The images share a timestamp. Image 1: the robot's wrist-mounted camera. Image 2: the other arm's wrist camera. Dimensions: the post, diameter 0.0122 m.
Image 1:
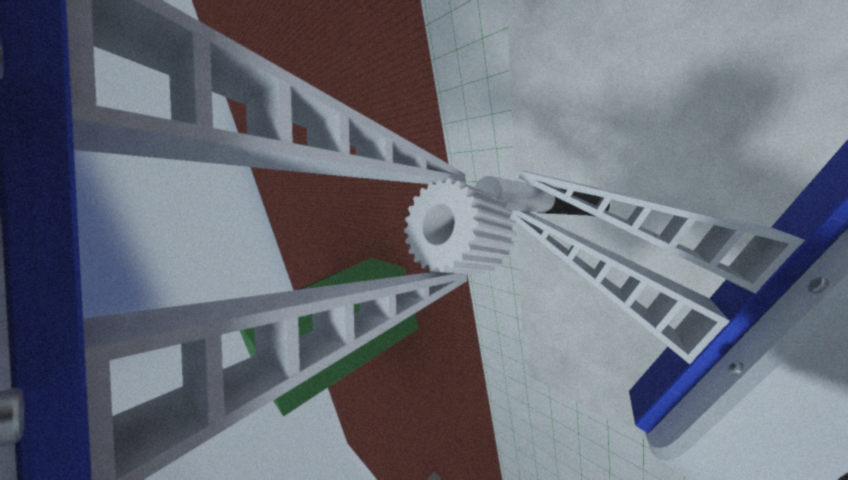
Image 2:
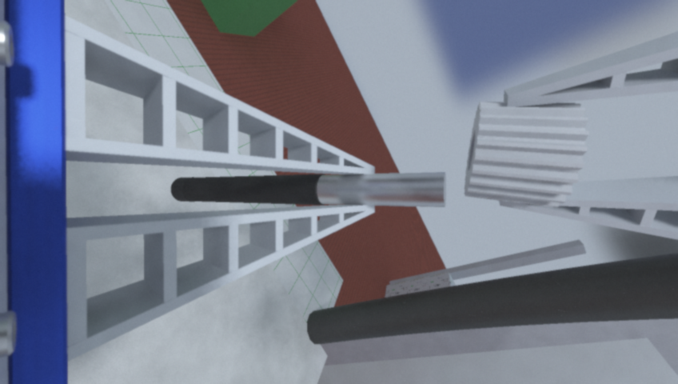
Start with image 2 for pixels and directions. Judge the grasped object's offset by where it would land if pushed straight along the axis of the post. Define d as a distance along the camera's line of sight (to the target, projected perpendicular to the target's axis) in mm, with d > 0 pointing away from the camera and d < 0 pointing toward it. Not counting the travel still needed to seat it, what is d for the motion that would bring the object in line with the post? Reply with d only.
8.2

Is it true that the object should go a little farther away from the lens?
Yes

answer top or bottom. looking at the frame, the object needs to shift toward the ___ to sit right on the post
bottom

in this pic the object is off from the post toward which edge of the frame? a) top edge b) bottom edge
a

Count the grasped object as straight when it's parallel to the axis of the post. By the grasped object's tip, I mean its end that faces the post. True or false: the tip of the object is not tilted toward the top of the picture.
False

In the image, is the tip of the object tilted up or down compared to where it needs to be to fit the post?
up

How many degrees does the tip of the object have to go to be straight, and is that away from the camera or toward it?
4°, away from the camera
